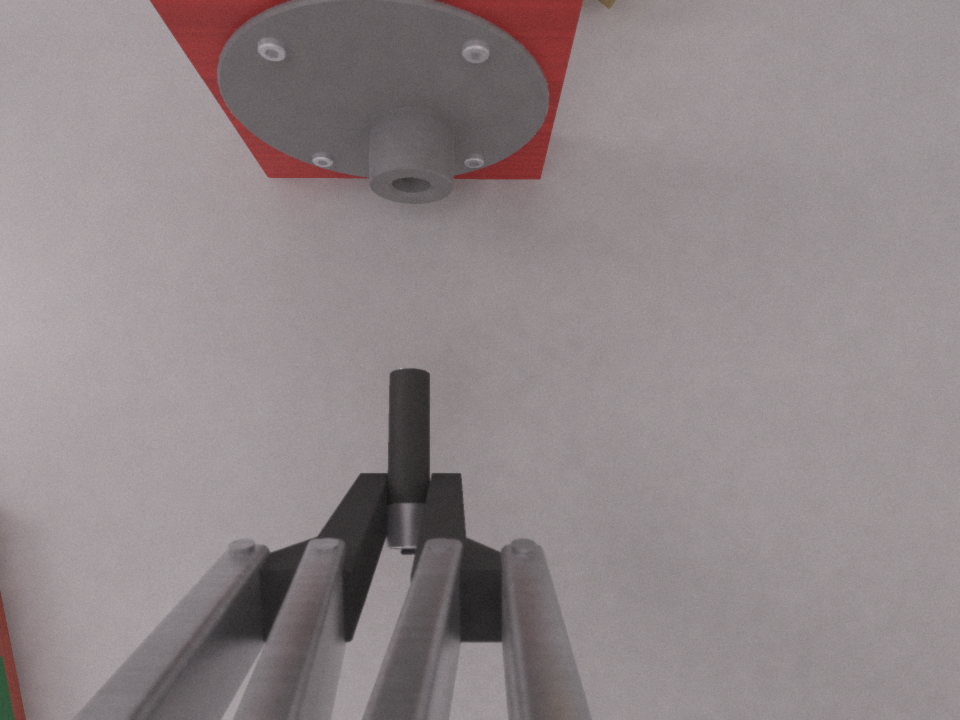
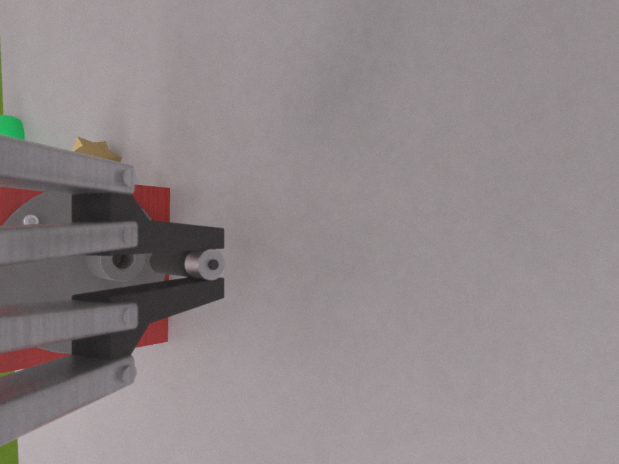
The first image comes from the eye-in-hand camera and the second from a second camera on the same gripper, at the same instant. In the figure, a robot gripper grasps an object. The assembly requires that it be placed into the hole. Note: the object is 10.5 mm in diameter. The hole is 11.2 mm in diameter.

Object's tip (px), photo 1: (409, 373)
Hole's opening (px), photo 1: (411, 187)
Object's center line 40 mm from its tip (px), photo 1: (408, 531)
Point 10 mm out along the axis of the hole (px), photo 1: (410, 220)
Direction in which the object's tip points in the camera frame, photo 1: [-0.02, -0.95, 0.30]
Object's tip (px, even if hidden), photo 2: (161, 261)
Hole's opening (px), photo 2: (124, 258)
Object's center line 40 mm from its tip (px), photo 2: (207, 264)
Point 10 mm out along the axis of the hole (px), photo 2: (133, 259)
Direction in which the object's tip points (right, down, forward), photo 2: [-0.65, 0.02, 0.76]
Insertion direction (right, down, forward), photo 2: [-0.74, 0.00, 0.67]
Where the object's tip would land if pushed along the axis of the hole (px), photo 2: (105, 256)
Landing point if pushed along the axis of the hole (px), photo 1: (413, 172)
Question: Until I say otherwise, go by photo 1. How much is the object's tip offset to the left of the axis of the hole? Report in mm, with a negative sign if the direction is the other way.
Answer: -0.5
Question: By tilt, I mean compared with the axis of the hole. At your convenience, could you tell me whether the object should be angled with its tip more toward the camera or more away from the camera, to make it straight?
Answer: Toward
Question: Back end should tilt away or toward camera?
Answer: away
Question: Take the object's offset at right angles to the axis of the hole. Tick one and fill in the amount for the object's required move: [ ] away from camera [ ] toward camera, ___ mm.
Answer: Away from camera, 9.7 mm
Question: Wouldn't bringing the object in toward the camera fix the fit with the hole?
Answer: No
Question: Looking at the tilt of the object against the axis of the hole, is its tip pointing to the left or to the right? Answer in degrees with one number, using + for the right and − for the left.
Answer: -1
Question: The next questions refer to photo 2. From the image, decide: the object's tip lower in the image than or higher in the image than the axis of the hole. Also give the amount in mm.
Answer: Higher, 0.3 mm
